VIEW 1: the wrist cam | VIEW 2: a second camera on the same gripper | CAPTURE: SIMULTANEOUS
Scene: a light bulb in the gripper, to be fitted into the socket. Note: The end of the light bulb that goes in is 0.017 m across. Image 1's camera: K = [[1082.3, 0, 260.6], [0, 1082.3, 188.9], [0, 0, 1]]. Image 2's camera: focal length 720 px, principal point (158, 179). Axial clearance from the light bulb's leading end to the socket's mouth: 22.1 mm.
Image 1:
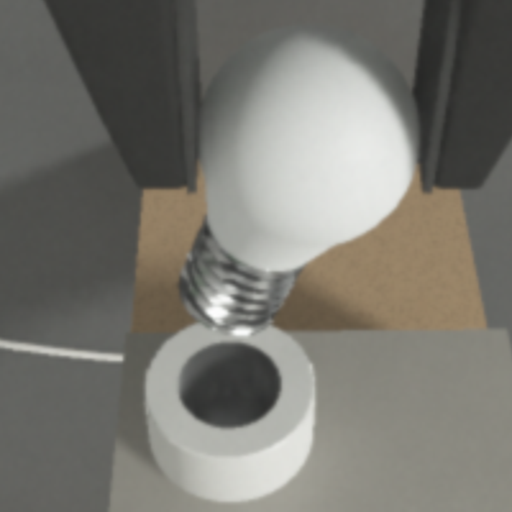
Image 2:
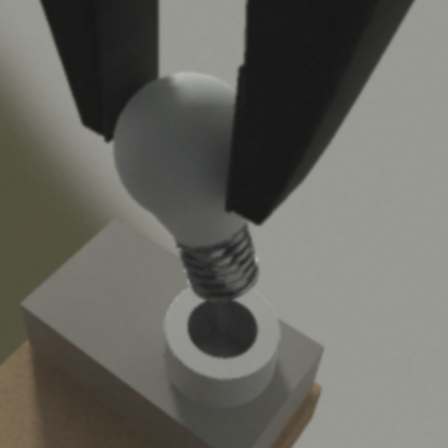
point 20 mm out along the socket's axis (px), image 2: (227, 279)
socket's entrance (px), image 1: (229, 383)
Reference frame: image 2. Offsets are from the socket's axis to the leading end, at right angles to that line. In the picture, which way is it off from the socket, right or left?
left
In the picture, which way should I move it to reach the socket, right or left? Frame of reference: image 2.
right
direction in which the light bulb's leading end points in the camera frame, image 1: [-0.33, 0.67, 0.67]
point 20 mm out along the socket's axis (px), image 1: (227, 311)
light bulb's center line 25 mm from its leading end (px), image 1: (280, 190)
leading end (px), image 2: (224, 277)
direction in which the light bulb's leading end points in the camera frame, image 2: [0.26, 0.81, 0.53]
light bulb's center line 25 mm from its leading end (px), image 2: (199, 191)
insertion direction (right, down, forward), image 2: [0.00, 0.70, 0.71]
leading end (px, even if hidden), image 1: (226, 295)
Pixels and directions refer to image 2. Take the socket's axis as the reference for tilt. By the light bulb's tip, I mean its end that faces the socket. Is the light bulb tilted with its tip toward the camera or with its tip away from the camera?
It's tilted 10° with its tip toward the camera.
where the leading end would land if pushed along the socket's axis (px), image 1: (229, 376)
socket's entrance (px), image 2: (222, 327)
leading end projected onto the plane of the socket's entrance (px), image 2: (219, 331)
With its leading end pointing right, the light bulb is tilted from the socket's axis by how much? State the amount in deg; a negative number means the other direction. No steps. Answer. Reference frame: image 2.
+17
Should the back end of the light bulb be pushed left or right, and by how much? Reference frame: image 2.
Right, 17°
